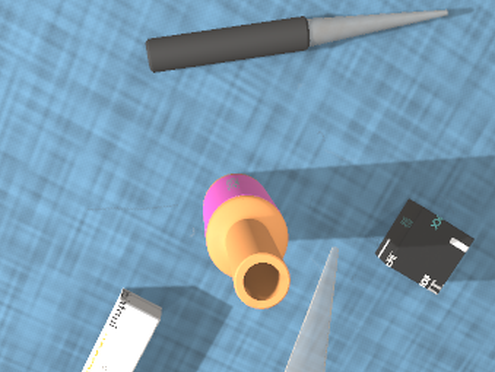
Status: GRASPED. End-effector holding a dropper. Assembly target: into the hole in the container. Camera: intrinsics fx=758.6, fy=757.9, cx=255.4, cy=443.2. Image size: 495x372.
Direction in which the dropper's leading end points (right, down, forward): [0.21, -0.73, 0.65]
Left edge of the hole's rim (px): (243, 282)
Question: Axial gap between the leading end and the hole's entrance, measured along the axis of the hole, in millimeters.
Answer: Hard to tell when looking along the axis: about 1 to 22 mm. A side view would settle it.
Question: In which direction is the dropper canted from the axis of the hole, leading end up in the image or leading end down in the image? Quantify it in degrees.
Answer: Up, 22 degrees
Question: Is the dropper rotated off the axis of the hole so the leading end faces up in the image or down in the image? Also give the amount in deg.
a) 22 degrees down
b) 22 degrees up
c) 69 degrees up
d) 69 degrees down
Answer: b
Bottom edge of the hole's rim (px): (262, 300)
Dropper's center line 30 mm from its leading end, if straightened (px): (360, 280)
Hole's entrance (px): (262, 281)
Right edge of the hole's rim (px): (281, 281)
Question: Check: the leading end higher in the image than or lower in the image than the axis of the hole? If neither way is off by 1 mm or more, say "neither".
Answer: Higher
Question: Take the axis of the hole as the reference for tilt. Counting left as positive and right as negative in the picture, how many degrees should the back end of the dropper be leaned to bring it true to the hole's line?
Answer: -16°
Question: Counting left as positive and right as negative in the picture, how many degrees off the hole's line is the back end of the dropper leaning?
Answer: 16°
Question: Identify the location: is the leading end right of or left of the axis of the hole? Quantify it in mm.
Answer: Right, 16.3 mm
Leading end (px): (334, 249)
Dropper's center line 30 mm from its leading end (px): (315, 330)
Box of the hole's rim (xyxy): [243, 262, 281, 300]
